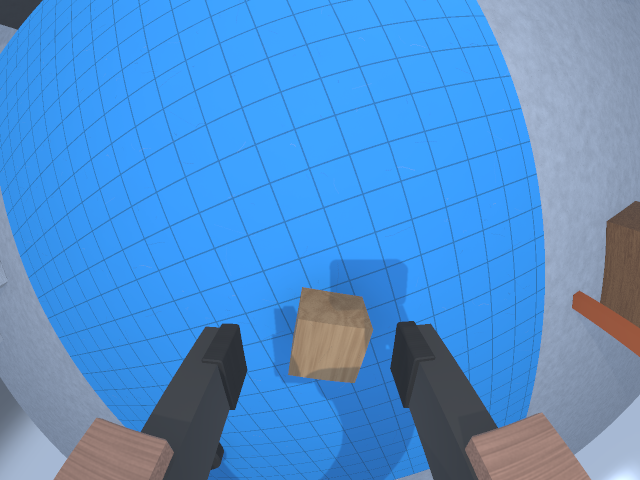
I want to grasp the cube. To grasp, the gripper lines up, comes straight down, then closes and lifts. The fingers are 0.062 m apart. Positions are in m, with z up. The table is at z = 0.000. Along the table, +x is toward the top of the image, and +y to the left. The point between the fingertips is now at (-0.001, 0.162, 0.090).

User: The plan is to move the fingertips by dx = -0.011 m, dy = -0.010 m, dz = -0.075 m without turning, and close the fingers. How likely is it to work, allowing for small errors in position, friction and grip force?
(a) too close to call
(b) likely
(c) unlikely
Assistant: a
